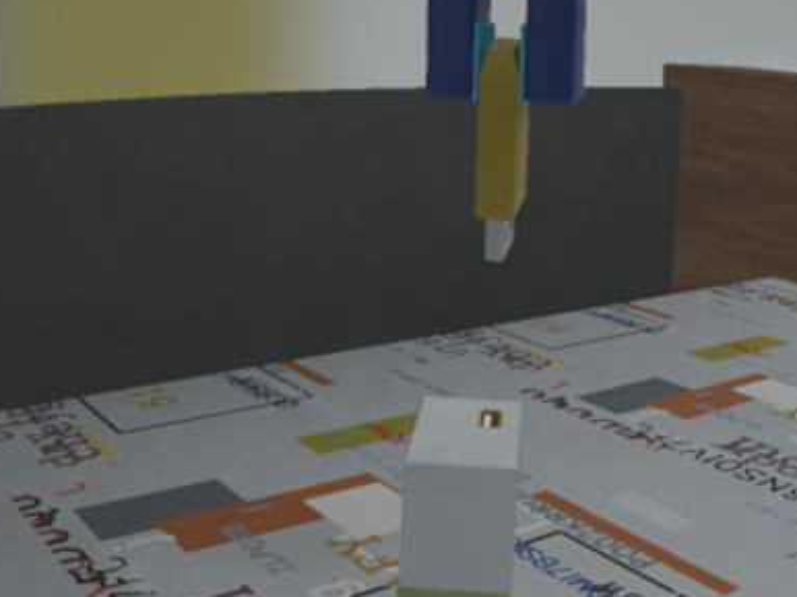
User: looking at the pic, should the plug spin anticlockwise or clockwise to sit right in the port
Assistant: anticlockwise

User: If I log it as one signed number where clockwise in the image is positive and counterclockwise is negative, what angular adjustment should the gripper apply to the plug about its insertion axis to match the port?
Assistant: -10°

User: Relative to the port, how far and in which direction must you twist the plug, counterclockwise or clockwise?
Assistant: Twist it 10° counterclockwise.

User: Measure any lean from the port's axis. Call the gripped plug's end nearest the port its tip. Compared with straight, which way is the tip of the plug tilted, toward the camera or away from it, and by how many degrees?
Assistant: Away from the camera, 16°
